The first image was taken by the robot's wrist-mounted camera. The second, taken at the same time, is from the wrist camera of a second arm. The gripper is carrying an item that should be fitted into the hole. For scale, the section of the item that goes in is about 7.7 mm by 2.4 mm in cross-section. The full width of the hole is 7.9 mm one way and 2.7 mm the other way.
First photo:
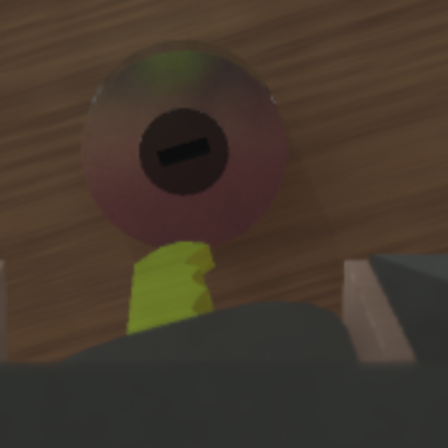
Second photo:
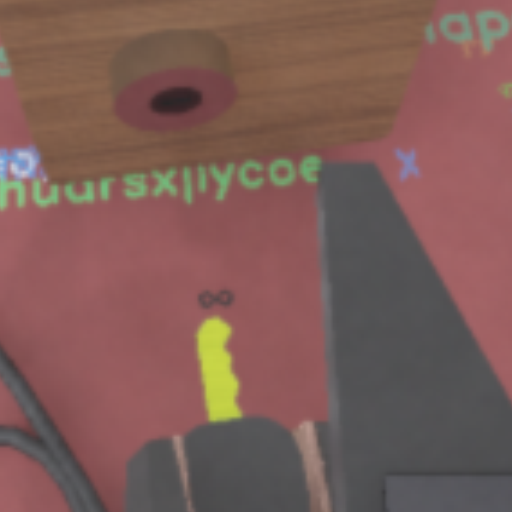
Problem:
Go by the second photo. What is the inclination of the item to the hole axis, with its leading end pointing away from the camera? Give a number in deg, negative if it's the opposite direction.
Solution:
0
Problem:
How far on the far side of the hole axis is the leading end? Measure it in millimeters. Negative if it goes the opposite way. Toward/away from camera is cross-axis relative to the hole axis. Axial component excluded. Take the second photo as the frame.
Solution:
-3.9
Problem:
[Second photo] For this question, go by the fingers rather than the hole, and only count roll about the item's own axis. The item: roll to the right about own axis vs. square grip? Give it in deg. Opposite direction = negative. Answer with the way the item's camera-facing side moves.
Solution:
-16
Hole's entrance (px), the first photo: [183, 152]
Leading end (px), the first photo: [175, 255]
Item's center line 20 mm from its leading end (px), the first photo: [174, 333]
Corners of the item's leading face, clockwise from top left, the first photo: [161, 247], [182, 241], [189, 263], [167, 269]
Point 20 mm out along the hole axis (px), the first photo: [184, 188]
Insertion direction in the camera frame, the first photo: [0.00, -0.13, 0.99]
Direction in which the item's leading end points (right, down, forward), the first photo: [0.00, -0.13, 0.99]
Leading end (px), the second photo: [212, 320]
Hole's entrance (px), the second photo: [175, 101]
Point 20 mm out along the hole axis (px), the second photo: [187, 172]
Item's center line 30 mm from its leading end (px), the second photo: [234, 460]
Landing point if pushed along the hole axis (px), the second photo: [174, 93]
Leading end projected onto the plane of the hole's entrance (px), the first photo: [175, 128]
